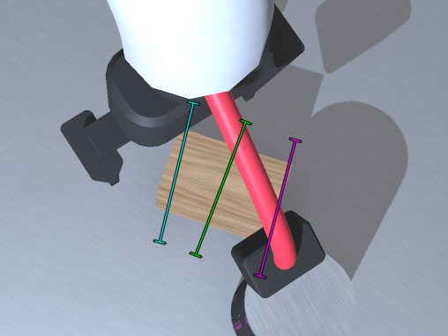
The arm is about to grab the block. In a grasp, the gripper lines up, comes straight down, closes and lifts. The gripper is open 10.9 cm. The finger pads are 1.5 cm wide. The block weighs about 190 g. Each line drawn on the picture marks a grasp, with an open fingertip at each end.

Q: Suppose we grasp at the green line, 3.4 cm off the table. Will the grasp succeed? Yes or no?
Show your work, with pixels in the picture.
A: Open fingertips: [195, 254] and [245, 122]
Way in: clear.
The fingers overlap it by 3.8 cm from their tips.
Width at the pads: 5.0 cm
Once gripped, the pads press on it head-on.
Weight: about 190 g
Center of mass: [221, 187], 0.1 cm horizontally from the middle of where it's gripped
The pads can hold that.
Answer: Yes
